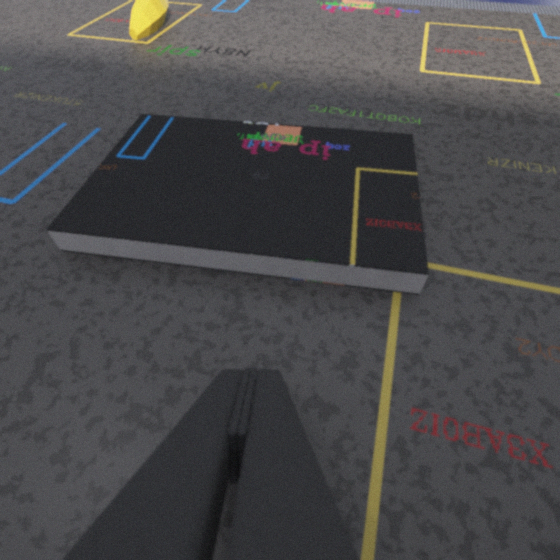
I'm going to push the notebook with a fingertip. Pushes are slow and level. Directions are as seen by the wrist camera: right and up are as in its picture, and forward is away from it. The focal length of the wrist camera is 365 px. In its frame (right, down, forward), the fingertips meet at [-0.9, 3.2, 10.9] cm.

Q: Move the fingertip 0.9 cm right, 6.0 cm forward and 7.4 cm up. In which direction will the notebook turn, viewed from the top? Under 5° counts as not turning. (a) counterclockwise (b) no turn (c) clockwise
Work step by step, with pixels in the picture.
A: The push goes from [251, 386] to [281, 189].
In the picture, it goes mostly up.
The center of mass is at [253, 186].
The push's line passes right of the center of mass.
Pushing up, right of the center of mass, turns it counterclockwise.
Answer: a
